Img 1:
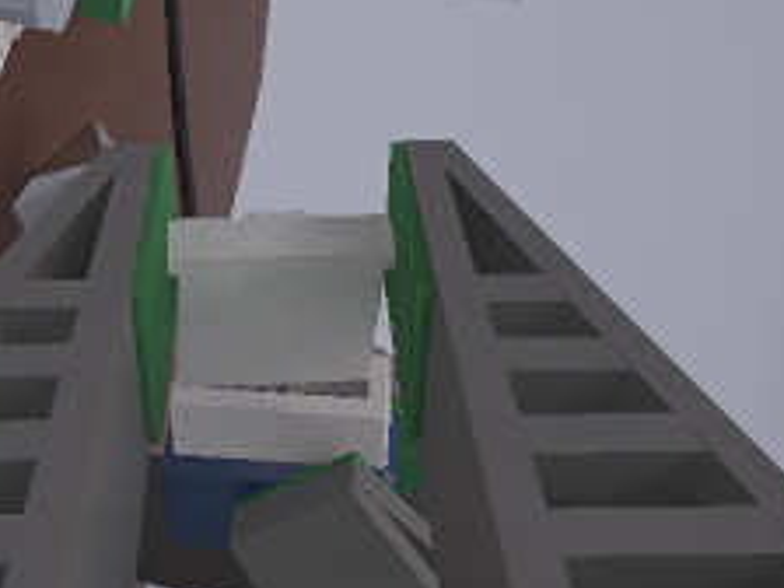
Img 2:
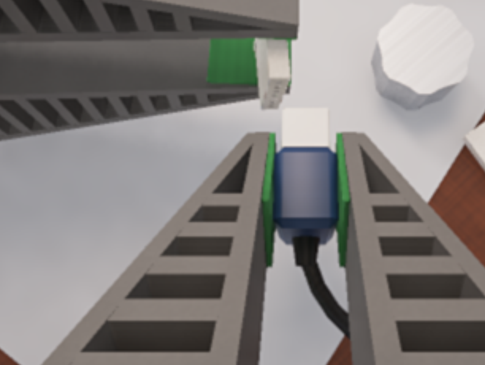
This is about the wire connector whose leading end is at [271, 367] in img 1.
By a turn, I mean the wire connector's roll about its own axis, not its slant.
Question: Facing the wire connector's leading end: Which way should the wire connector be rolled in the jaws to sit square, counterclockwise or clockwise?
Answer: Counterclockwise

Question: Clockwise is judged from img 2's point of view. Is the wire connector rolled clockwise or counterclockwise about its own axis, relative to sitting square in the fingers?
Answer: Clockwise

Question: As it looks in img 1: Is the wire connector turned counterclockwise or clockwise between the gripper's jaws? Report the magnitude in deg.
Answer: 5 degrees counterclockwise

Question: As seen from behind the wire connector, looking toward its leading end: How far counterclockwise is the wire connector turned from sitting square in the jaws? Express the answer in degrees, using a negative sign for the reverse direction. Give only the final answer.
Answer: +5
